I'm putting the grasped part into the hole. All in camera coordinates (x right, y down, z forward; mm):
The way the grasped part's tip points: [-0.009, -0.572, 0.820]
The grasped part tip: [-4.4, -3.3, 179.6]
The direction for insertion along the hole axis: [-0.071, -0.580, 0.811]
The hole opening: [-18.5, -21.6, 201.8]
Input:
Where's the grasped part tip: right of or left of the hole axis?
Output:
Right
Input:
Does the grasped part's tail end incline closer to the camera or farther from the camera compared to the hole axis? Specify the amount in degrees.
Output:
Closer, 1 degree
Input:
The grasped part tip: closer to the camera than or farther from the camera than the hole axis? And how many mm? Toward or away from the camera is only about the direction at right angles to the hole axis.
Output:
Farther, 2.0 mm
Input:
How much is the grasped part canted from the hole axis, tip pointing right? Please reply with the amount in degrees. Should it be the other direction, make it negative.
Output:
4
